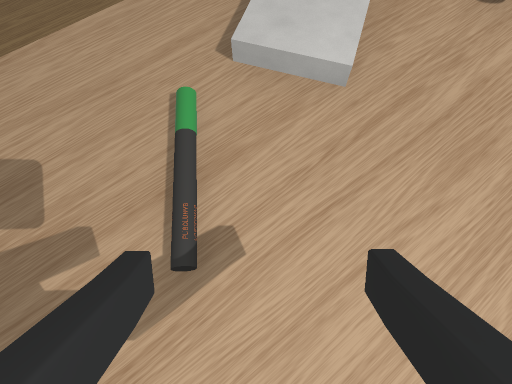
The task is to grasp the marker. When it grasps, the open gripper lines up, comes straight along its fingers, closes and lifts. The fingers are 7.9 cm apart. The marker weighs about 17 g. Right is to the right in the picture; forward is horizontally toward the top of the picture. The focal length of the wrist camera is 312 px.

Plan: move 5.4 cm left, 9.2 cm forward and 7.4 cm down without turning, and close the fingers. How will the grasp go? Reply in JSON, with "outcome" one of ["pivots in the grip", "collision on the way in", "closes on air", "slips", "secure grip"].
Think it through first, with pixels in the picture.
Open fingertips: (128, 161) and (239, 160)
Their height above the table: 1.1 cm
Way in: clear.
The fingers overlap it by 1.4 cm from their tips.
Width at the pads: 1.5 cm
Once gripped, the pads press on it about 5° from head-on.
Weight: about 17 g
Center of mass: (185, 169)
The pads can hold that.
Answer: {"outcome": "secure grip"}
